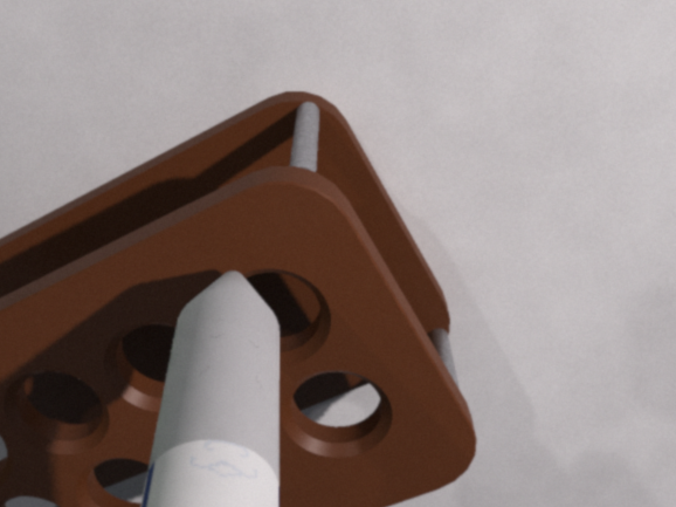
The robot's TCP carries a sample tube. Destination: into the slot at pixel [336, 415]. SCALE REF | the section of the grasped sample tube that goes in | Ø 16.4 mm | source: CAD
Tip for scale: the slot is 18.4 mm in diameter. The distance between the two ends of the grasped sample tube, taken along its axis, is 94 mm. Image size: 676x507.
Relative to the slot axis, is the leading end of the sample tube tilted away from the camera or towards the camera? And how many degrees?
Towards, 0.9°
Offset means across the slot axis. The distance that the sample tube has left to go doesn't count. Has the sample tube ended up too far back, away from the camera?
No
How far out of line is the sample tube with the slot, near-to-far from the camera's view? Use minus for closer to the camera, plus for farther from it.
-32.8 mm
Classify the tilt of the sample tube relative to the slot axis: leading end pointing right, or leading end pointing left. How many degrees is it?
Left, 3.7°
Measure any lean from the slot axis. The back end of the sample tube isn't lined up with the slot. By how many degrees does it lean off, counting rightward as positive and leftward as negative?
+3.7°
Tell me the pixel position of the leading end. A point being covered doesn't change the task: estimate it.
(232, 280)
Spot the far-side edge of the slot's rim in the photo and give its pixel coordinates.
(331, 449)
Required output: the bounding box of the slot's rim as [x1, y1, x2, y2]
[290, 378, 382, 450]
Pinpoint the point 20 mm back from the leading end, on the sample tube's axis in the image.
(225, 353)
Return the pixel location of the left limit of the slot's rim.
(290, 410)
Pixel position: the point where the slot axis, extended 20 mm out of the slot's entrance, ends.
(336, 493)
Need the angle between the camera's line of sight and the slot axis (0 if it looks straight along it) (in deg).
41.4°
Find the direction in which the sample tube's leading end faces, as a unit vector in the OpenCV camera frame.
[0.01, -0.45, 0.89]
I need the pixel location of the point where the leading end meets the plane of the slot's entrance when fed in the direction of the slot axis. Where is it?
(236, 263)
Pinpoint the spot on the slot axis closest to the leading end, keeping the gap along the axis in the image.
(336, 436)
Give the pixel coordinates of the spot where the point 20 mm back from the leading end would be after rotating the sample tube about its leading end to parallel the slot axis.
(217, 351)
